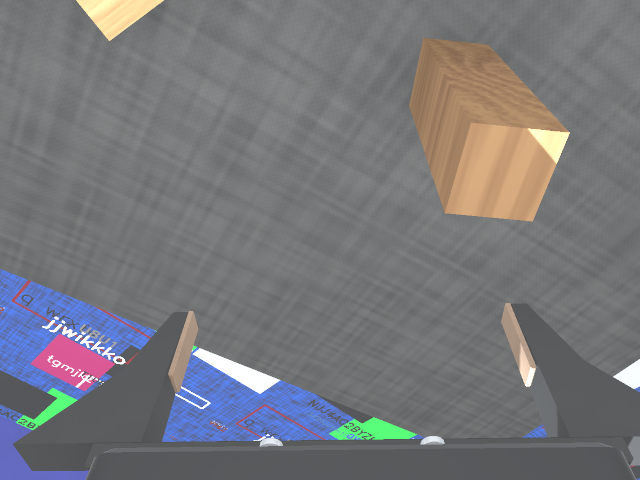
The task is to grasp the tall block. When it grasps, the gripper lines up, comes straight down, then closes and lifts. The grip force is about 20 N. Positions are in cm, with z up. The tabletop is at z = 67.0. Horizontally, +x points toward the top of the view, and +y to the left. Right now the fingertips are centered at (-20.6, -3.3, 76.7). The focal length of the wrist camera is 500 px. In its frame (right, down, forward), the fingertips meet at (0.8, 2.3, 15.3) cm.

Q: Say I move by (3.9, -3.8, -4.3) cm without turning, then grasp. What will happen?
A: It's held firmly, and lifts cleanly.

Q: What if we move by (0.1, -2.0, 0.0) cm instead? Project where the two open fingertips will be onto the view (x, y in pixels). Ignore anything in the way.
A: (259, 318) and (569, 310)

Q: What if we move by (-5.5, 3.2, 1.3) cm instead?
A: (122, 454) and (387, 451)

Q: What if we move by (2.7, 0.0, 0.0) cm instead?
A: (181, 249) and (524, 238)

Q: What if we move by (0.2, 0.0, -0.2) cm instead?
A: (197, 310) and (501, 302)

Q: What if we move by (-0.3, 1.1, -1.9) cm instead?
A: (177, 284) and (451, 277)

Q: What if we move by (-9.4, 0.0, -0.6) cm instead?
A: (231, 465) and (451, 463)

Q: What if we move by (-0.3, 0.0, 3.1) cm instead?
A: (171, 412) and (533, 406)
